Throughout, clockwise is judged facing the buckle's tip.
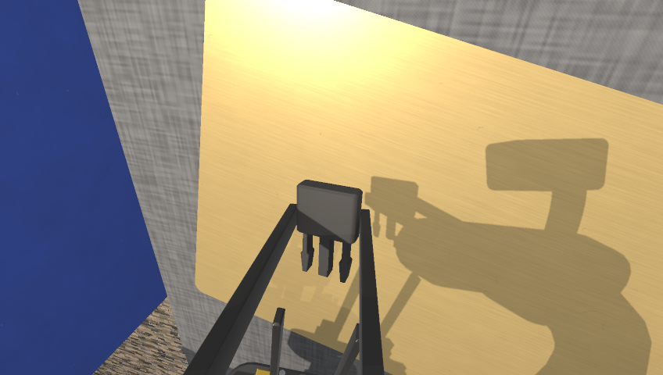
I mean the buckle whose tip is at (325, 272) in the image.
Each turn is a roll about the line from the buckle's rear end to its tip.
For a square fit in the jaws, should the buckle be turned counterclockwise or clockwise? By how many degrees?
16.1° clockwise

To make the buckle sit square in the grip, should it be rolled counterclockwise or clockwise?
clockwise

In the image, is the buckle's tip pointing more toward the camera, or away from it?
away
